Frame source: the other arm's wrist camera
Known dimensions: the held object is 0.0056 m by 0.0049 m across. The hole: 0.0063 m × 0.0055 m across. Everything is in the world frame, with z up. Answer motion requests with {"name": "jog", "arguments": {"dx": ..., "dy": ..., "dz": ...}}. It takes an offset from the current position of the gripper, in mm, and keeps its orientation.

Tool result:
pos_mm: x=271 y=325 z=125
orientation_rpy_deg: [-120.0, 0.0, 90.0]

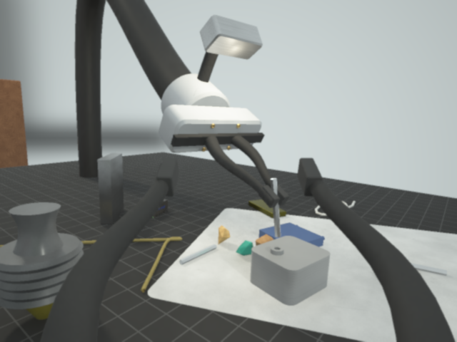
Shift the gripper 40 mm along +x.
{"name": "jog", "arguments": {"dx": 40, "dy": 0, "dz": 0}}
